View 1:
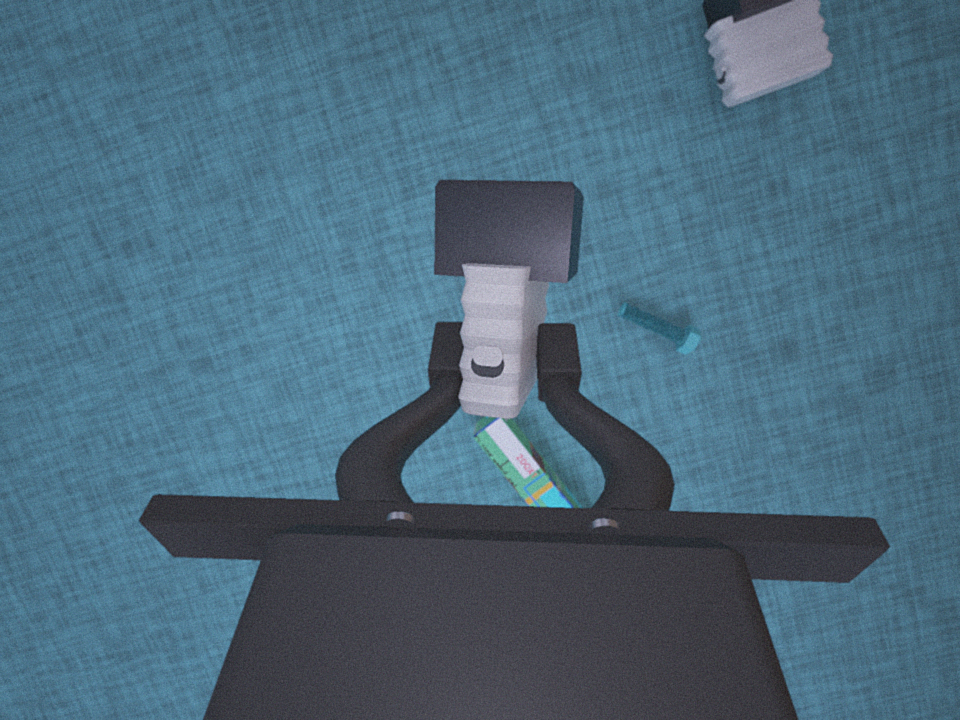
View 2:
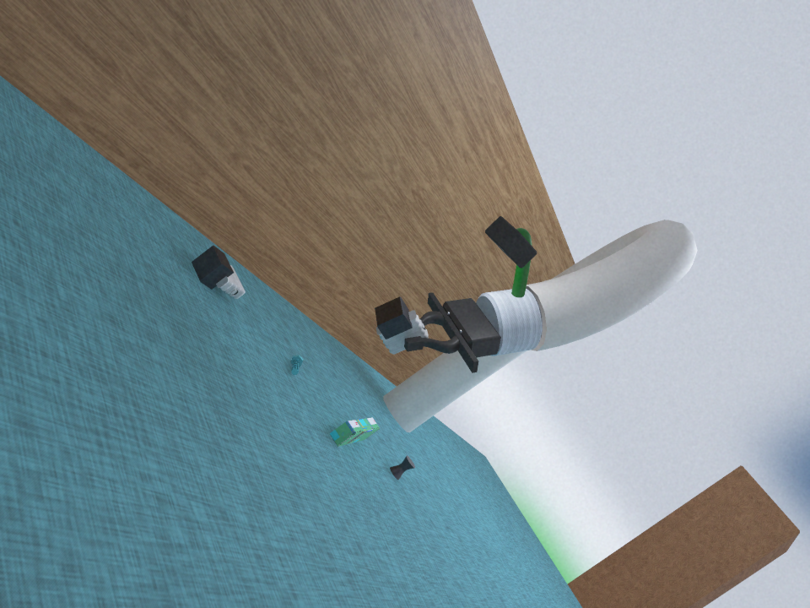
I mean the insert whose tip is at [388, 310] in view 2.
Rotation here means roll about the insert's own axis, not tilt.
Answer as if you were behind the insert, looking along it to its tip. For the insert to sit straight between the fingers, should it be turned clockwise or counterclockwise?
clockwise
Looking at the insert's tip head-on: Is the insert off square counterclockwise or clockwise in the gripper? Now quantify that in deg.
12 degrees clockwise
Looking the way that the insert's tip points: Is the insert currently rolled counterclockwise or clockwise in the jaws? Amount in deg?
12 degrees counterclockwise
